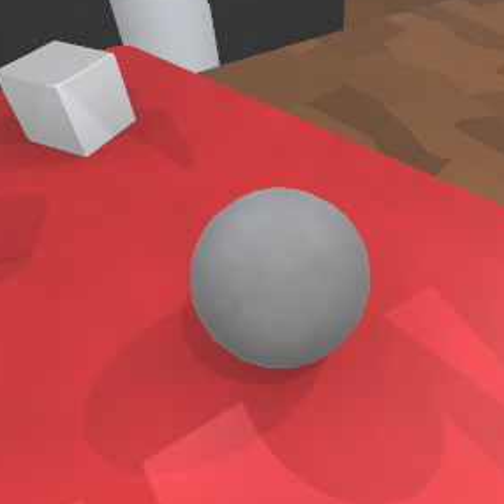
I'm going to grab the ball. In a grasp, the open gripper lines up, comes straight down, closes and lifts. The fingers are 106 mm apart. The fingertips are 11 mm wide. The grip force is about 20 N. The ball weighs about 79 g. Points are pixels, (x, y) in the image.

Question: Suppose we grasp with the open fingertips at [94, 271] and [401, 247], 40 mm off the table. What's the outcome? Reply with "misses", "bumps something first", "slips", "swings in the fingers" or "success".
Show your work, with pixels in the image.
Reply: Way in: clear.
The fingers overlap it by 24 mm from their tips.
Width at the pads: 60 mm
Once gripped, the pads press on it about 10° from head-on.
Weight: about 79 g
Center of mass: [281, 277], 2 mm horizontally from the middle of where it's gripped
The pads can hold that.
Answer: success
